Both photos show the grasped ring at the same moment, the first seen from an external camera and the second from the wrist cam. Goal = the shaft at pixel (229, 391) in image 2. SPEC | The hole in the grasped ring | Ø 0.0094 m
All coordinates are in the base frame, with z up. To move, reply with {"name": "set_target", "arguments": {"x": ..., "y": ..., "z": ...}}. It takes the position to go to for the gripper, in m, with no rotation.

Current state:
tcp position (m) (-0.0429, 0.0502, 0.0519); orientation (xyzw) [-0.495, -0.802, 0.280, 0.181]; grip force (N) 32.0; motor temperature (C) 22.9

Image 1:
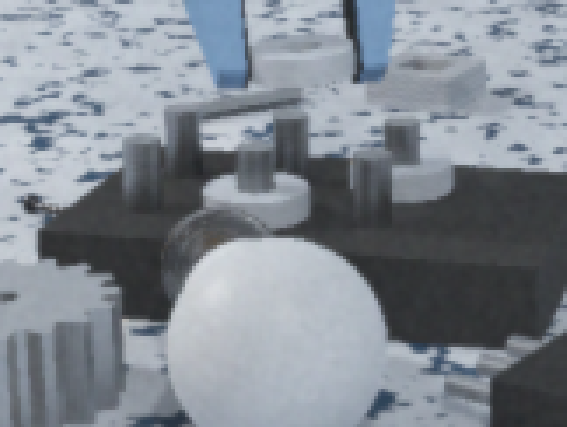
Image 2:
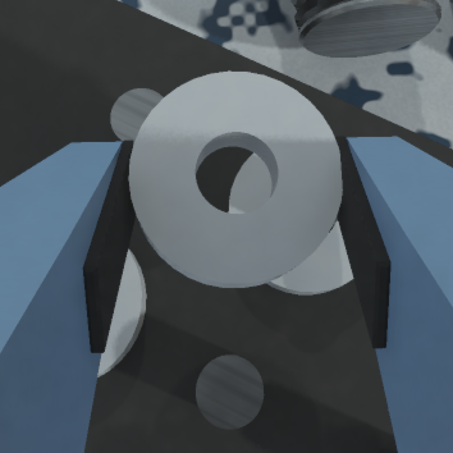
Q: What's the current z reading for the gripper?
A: 0.0519 m
